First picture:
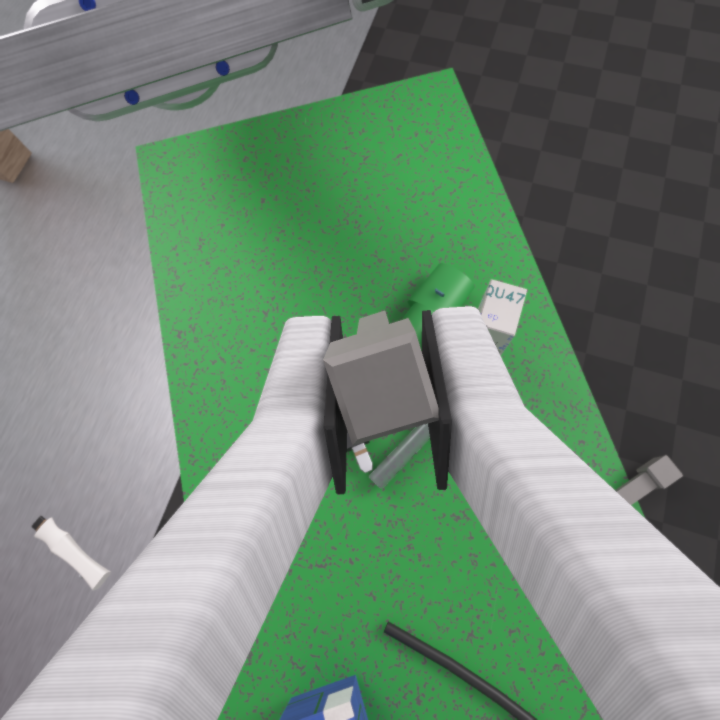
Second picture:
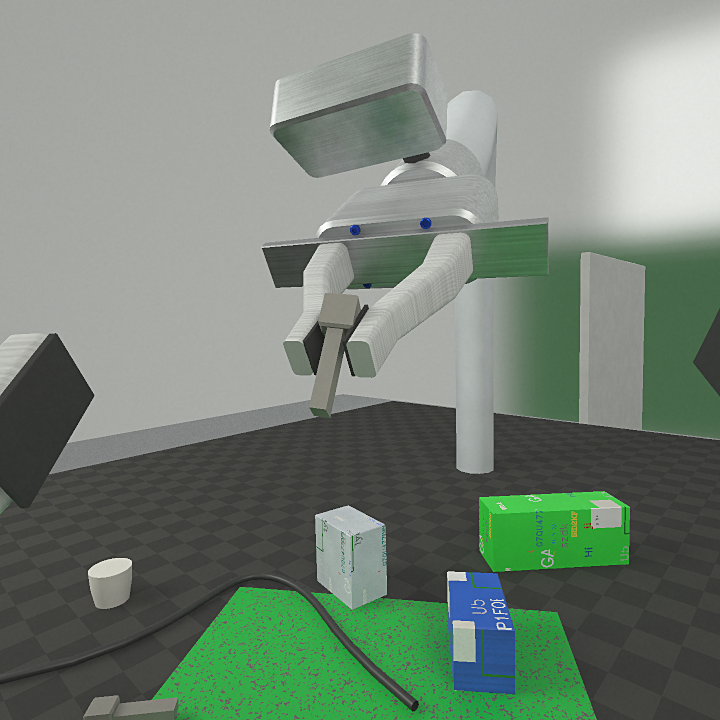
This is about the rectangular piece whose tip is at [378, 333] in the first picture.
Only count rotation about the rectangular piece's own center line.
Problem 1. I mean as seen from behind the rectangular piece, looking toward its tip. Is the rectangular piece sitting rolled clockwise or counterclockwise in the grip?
Counterclockwise
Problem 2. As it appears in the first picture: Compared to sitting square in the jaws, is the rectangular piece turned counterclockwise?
Yes
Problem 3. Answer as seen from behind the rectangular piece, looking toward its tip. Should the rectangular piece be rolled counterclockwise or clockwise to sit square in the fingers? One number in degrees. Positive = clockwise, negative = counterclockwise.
14
